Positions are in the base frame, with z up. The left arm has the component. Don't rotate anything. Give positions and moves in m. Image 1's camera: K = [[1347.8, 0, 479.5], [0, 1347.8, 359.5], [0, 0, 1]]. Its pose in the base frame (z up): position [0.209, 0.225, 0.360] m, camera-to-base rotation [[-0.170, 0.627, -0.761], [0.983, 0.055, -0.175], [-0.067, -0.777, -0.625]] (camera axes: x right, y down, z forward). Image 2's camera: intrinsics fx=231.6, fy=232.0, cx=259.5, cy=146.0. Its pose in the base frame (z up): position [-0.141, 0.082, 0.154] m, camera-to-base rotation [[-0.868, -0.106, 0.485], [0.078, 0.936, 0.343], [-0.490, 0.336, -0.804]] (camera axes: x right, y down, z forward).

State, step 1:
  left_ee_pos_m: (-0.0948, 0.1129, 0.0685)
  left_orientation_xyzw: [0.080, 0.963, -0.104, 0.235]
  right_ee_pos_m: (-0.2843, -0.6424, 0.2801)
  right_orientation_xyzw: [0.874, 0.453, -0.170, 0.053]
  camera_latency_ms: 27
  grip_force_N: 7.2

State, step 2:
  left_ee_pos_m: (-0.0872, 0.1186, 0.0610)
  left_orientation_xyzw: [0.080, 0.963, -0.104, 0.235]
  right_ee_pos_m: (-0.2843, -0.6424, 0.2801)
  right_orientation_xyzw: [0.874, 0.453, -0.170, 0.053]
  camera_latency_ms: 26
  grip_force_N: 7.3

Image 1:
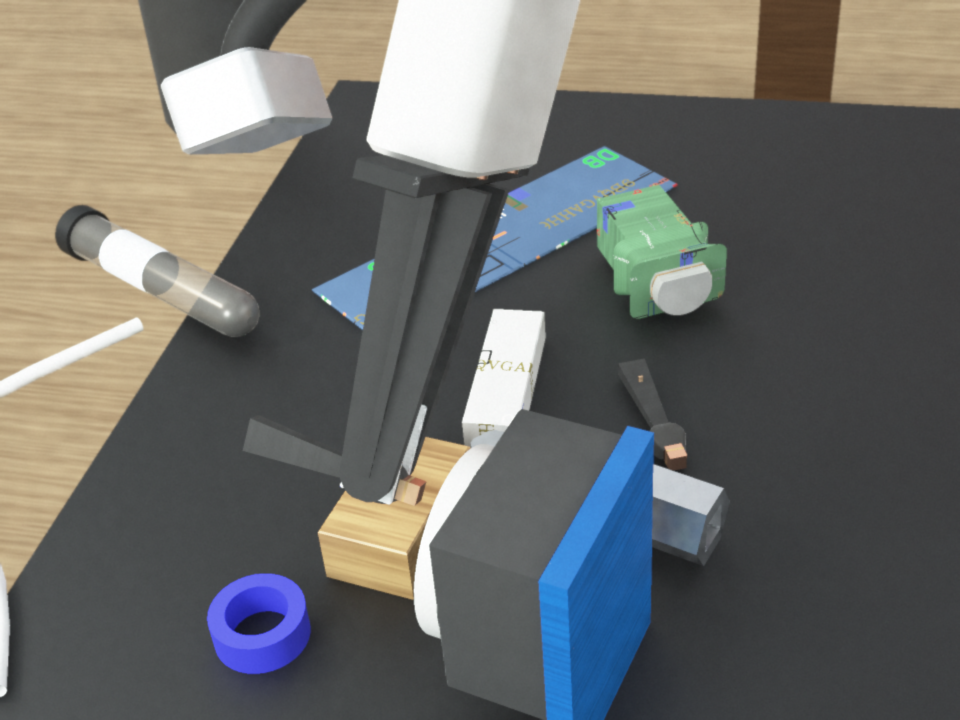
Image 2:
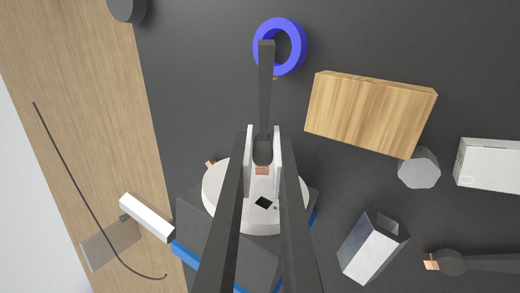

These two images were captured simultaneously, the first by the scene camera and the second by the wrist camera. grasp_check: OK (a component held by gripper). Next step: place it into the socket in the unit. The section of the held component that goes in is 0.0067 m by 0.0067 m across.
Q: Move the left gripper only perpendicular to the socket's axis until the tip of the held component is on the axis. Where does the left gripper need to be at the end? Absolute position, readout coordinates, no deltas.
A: (-0.0926, 0.1201, 0.0634)

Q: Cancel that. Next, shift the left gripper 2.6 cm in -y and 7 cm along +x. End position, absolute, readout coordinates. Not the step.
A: (-0.0172, 0.0926, 0.0610)
